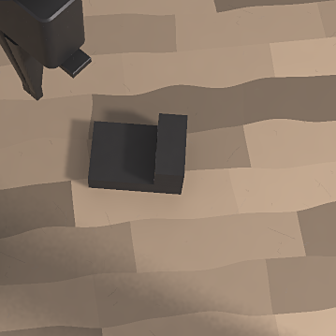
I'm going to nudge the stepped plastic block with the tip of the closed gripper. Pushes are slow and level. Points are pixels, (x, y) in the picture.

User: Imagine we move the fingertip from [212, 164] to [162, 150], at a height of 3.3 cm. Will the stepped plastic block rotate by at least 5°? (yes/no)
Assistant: no
